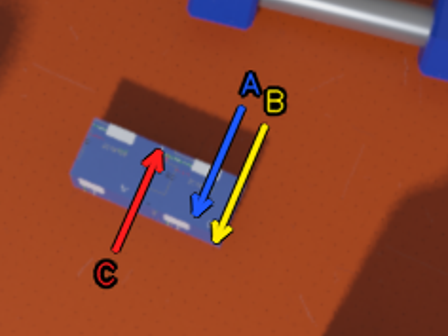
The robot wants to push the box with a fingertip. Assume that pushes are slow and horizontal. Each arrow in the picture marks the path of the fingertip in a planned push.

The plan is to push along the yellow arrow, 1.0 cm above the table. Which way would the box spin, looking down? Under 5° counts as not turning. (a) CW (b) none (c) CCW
a
